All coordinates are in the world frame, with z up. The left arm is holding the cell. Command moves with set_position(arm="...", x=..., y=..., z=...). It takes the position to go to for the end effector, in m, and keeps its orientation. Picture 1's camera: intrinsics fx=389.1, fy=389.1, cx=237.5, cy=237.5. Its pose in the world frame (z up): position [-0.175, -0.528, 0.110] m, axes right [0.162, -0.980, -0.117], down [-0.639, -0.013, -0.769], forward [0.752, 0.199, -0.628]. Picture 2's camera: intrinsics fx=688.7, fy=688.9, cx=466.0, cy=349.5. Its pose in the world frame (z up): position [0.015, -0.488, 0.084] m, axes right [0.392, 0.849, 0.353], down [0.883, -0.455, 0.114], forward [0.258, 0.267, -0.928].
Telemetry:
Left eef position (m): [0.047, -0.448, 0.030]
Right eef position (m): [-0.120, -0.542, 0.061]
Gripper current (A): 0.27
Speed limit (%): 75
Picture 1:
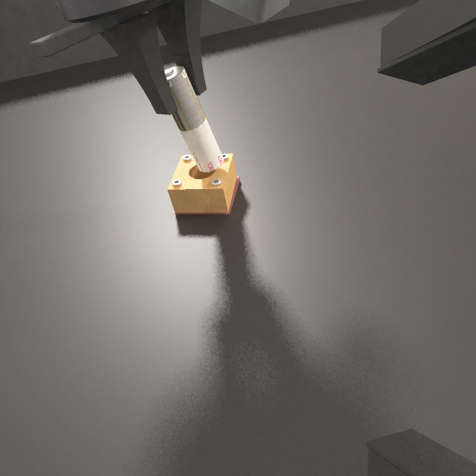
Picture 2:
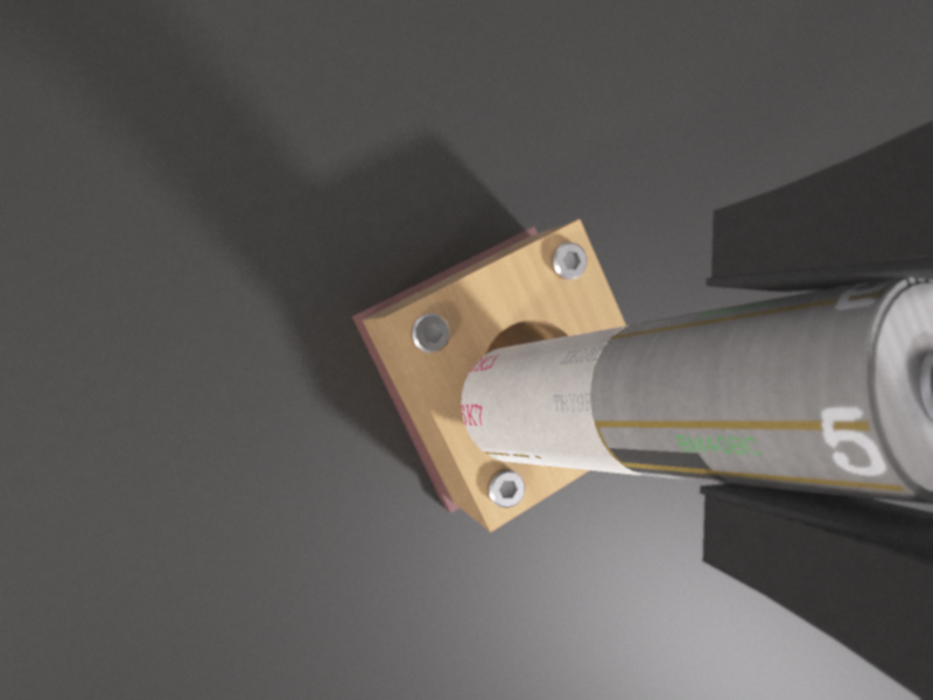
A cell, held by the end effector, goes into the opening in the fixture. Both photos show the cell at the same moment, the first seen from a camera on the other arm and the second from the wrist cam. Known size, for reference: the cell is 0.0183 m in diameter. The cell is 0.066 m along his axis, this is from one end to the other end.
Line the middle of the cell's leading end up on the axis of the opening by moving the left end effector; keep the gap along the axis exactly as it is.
set_position(arm="left", x=0.046, y=-0.441, z=0.030)
